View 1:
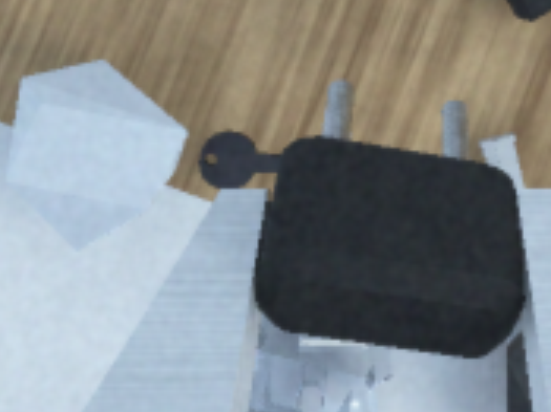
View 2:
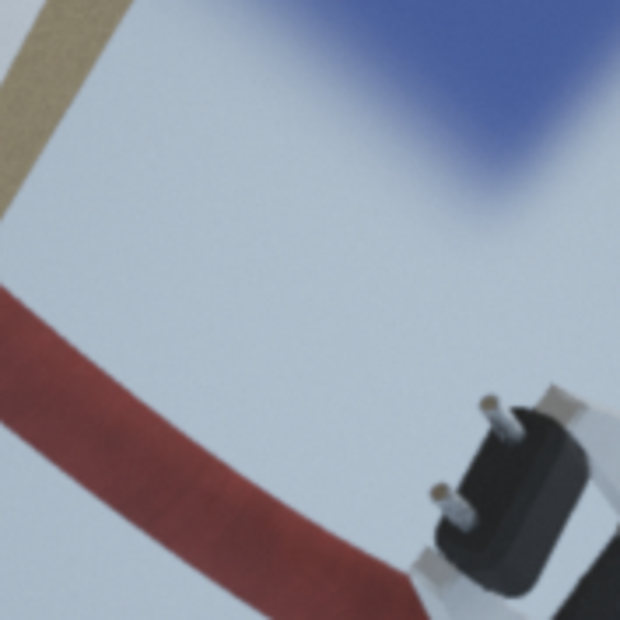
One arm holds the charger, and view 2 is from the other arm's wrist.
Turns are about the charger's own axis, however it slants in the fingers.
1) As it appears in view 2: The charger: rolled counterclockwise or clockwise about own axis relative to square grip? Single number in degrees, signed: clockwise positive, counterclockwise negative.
-12

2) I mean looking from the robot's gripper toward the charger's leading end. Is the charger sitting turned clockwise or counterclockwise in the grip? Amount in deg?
clockwise, 12°

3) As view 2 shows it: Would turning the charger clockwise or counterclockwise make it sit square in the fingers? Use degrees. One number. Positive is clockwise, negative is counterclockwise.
12

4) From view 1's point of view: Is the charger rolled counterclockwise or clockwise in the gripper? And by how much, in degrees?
clockwise, 12°
